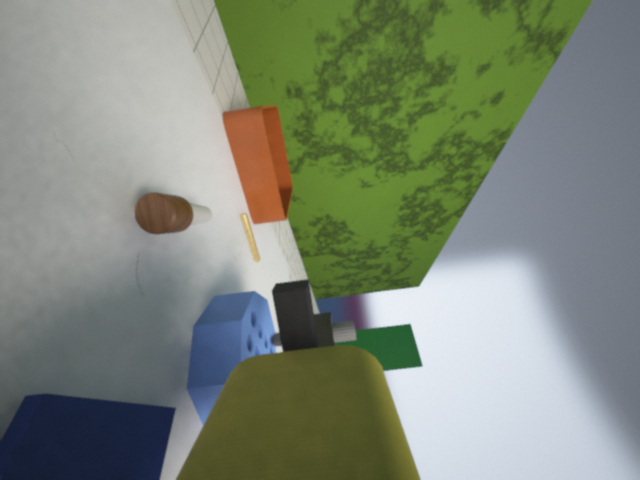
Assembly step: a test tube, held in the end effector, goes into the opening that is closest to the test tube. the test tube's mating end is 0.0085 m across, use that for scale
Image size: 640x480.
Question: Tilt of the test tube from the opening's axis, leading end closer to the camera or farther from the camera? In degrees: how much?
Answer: 0 deg

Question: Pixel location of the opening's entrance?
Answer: (250, 342)

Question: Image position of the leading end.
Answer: (269, 340)

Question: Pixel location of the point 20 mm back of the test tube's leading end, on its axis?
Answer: (303, 336)

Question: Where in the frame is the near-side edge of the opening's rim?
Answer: (247, 342)

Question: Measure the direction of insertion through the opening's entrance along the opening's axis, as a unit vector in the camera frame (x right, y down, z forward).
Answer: [-0.99, 0.13, 0.03]

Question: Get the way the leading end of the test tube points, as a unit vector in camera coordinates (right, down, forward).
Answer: [-0.99, 0.13, 0.03]

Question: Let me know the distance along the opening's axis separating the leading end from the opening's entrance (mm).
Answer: 11.5

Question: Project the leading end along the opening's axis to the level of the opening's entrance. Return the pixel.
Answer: (250, 342)
